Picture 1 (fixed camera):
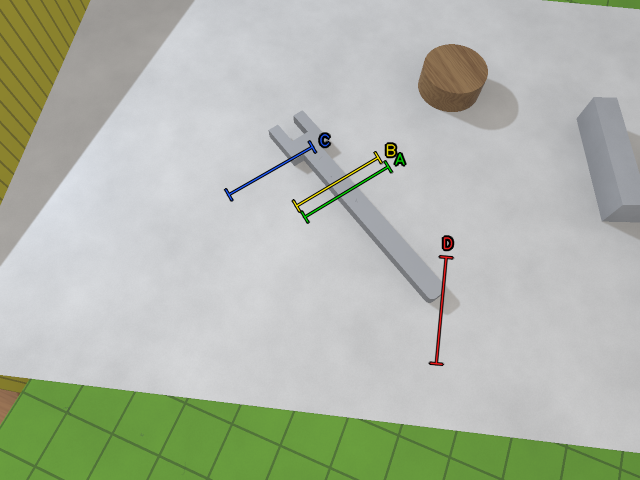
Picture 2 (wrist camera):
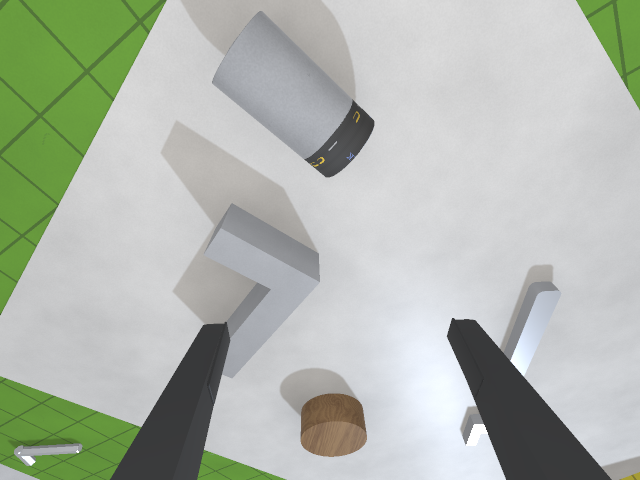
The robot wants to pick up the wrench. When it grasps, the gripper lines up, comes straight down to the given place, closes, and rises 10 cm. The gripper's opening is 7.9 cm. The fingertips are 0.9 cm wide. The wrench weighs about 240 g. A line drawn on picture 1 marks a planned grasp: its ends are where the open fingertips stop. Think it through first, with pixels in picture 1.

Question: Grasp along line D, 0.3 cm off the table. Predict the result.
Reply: Open fingertips: [436, 363] and [446, 257]
Way in: clear.
The fingers overlap it by 0.6 cm from their tips.
They only catch its edge, so the first finger pushes it aside.
Answer: A finger catches its edge, and pushes it aside.
